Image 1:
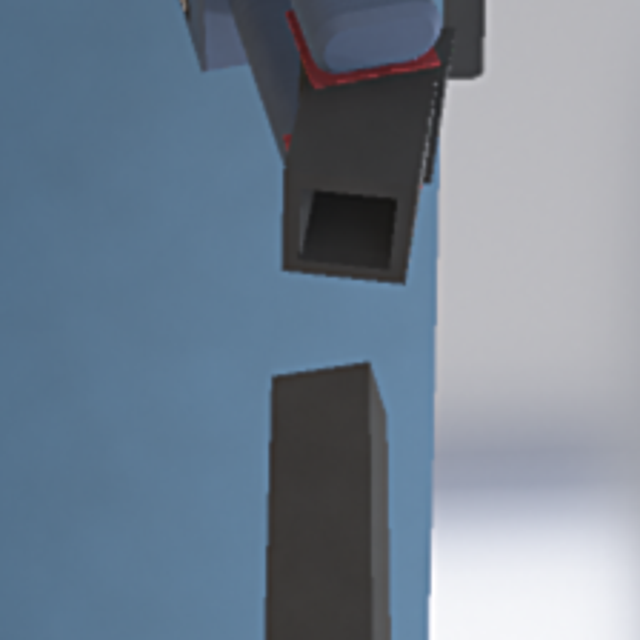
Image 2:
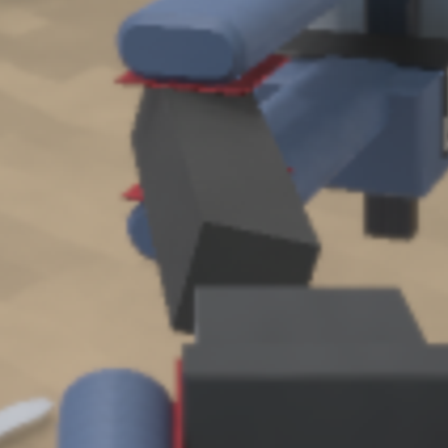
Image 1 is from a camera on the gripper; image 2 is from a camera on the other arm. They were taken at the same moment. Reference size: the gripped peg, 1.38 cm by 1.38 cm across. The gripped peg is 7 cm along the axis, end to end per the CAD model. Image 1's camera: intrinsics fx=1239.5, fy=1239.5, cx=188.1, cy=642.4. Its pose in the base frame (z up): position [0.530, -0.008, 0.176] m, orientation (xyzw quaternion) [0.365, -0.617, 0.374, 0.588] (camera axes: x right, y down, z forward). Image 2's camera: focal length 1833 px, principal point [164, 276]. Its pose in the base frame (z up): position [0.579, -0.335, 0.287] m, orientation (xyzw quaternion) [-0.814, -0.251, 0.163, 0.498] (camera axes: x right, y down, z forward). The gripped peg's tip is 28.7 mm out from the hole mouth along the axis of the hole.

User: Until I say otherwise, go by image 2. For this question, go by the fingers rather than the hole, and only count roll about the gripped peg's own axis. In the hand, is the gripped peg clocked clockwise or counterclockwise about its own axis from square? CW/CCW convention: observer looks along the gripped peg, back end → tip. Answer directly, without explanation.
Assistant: Counterclockwise
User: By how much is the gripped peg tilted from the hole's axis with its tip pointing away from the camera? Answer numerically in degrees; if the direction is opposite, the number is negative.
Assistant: 9
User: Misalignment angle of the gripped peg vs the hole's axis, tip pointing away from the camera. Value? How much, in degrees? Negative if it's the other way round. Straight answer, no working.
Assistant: 9
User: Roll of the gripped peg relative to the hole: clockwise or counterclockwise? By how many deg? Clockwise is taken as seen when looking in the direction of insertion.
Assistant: Counterclockwise, 14°
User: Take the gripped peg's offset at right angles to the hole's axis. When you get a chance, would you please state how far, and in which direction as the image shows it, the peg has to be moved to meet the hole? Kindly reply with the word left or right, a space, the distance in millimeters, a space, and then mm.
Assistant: right 3.1 mm
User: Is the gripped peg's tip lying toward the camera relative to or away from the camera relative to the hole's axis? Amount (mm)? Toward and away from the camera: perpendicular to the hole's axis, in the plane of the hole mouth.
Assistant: Toward, 2.8 mm
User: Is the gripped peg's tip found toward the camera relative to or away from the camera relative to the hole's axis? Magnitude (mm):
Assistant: Toward, 2.8 mm
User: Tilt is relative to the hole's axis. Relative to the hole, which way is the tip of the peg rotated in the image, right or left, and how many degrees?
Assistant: Right, 3 degrees
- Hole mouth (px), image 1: [346, 230]
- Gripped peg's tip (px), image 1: [330, 396]
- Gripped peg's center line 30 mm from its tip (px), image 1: [329, 587]
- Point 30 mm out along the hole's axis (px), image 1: [315, 385]
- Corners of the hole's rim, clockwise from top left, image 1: [301, 188], [397, 198], [389, 270], [299, 260]
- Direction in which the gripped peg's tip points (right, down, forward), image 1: [0.05, -0.92, 0.39]
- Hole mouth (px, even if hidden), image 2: [295, 383]
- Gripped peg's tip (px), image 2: [246, 289]
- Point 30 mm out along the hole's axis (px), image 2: [277, 304]
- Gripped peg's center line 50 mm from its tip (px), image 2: [200, 147]
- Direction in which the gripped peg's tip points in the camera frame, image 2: [0.08, 0.39, -0.92]
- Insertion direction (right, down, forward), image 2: [0.00, 0.24, -0.97]
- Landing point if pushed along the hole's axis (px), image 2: [258, 363]
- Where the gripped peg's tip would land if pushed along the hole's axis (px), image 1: [358, 250]
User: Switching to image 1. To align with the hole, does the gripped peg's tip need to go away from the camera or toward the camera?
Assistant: Toward
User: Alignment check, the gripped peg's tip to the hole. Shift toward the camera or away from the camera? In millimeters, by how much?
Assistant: Toward, 3.4 mm
